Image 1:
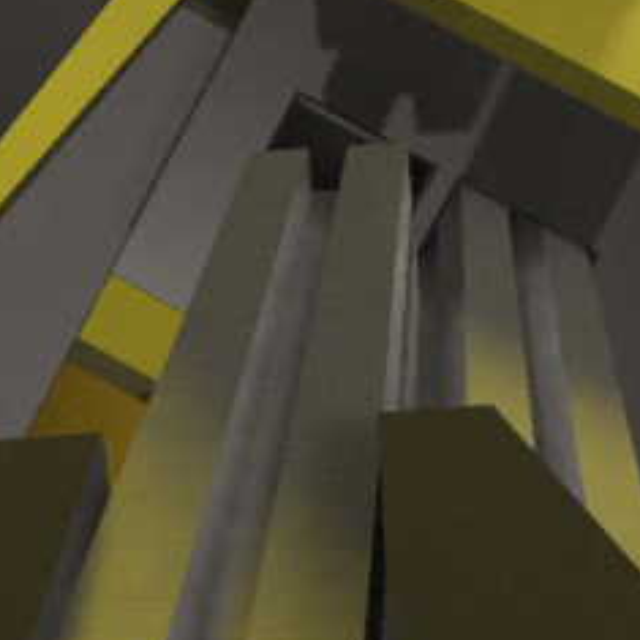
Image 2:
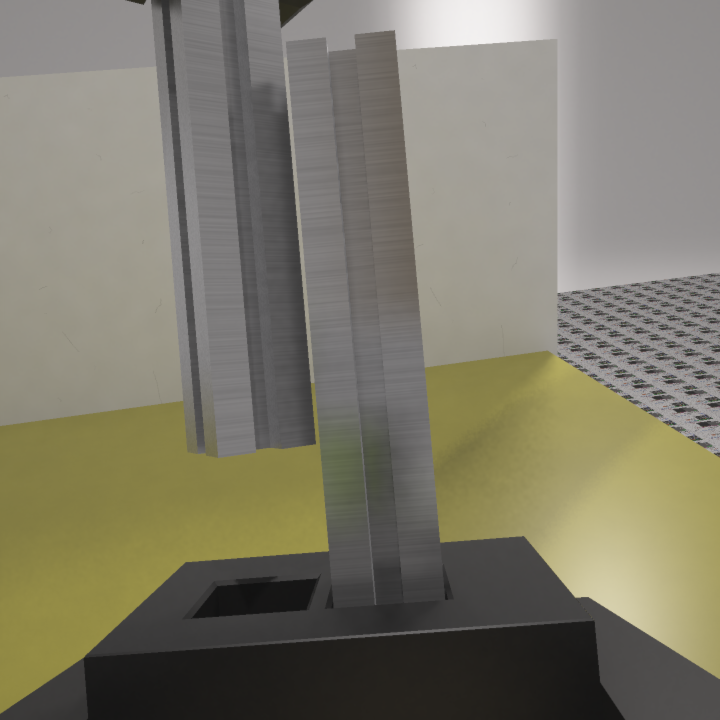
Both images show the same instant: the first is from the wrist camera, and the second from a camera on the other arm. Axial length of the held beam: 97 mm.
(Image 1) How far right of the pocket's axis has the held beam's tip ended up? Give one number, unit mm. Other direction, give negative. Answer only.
0.9

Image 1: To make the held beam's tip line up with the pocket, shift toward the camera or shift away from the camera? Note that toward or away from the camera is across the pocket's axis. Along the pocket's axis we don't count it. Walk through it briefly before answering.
Image 1: tip at (334, 224), pocket at (330, 197)
Image 2: tip at (250, 448), pocket at (257, 594)
Let g be the gap along the axis, d the offset away from image 1's camera, and s the offset to the right in image 1
s ≈ 0.9 mm
In image 1 it looks 2.3 mm out along the axis: 0.28 g + 0.96 d - 0.01 s = 2.3
In image 2 it looks 21.1 mm out along the axis: 0.96 g - 0.28 d + 0.02 s = 21.1
Solving: g = 20.9 mm, d = -3.7 mm
So: away

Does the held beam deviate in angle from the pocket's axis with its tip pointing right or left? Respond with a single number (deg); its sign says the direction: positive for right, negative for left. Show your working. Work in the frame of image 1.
Tip at (334, 224)
50 mm back along its center line: (291, 438)
If it were straight, that would be at (291, 438)
The difference has a component of 0.0 px left
At about 14.49 px/mm, that's 0.0 / 14.49 = 0.0 mm
Its back end leans asin(0.0 / 50) = 0° that way
So: 0

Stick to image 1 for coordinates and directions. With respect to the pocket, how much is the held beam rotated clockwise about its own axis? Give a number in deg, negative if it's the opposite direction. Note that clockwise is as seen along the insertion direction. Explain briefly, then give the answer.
Across its tip, its midline runs from (257, 229) to (412, 220)
Matched to the pocket, that would run from (265, 187) to (404, 262)
So it's rolled about 32° counterclockwise
So: -32

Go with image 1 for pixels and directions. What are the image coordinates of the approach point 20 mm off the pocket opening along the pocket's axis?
(318, 256)

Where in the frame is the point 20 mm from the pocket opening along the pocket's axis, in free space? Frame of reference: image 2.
(246, 457)

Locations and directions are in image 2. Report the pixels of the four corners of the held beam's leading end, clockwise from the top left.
(187, 452), (276, 440), (316, 444), (218, 457)

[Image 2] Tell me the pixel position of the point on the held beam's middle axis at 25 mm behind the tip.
(236, 285)

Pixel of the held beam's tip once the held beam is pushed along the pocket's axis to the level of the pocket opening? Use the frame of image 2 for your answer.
(261, 586)

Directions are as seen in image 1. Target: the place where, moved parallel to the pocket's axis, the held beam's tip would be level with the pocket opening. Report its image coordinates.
(346, 166)

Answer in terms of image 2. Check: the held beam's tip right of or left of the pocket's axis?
right

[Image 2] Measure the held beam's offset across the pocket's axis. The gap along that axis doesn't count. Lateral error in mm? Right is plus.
0.7 mm
